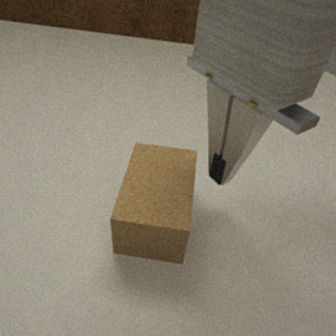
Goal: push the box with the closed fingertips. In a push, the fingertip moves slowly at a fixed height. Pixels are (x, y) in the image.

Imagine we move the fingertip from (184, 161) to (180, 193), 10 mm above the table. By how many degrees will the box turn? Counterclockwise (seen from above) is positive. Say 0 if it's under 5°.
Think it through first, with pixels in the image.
In the image, it goes mostly down.
The center of mass is at (157, 199). Projected to the push's height, it's at (156, 206).
The push's line passes right of the center of mass.
Pushing down, right of the center of mass, turns it clockwise.
Answer: -24
